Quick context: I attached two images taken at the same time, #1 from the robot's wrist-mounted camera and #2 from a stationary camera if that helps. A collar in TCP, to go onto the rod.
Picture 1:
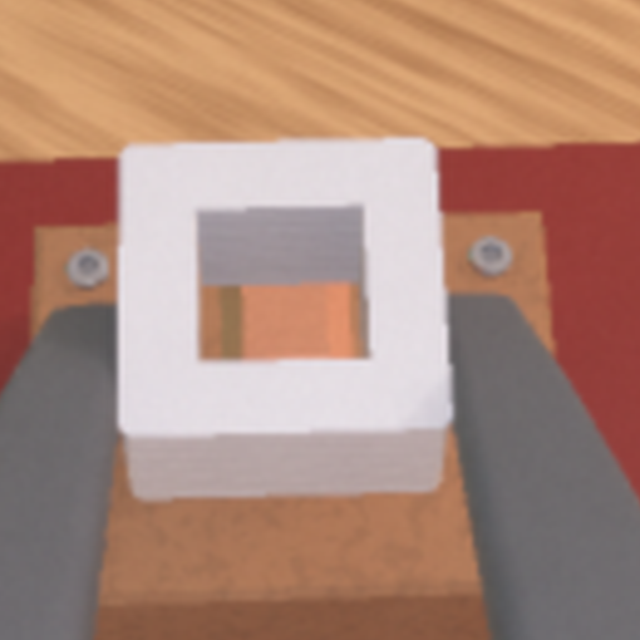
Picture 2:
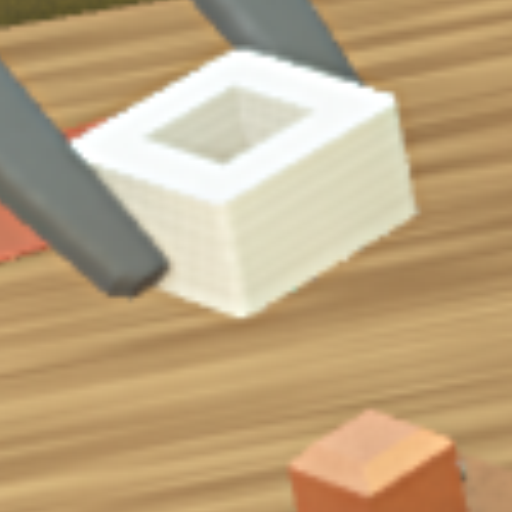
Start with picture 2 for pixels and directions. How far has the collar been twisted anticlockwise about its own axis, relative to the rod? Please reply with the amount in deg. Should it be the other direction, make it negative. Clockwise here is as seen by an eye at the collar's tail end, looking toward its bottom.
0
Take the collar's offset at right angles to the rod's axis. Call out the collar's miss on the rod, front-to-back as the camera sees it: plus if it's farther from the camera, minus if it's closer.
+10 mm
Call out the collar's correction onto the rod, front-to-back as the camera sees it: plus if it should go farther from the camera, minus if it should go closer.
-10 mm
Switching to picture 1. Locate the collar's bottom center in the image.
(282, 355)
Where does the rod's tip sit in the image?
(285, 317)
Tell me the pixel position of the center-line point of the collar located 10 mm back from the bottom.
(281, 297)
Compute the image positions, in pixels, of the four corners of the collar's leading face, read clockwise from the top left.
(131, 226), (424, 219), (441, 492), (131, 500)
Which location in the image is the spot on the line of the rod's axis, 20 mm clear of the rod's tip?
(282, 205)
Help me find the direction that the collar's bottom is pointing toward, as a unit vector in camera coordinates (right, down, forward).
[0.00, 0.40, 0.92]
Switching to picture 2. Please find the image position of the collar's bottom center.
(253, 239)
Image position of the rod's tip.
(367, 436)
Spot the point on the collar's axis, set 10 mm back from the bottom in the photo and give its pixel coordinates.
(234, 146)
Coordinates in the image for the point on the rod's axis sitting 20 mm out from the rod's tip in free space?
(332, 251)
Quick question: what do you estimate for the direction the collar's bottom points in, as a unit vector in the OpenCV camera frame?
[0.11, 0.90, 0.41]
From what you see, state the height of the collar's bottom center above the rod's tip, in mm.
18
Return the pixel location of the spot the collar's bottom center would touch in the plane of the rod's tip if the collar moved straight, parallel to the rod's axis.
(286, 403)
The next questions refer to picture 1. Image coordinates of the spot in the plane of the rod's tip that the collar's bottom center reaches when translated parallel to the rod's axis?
(285, 445)
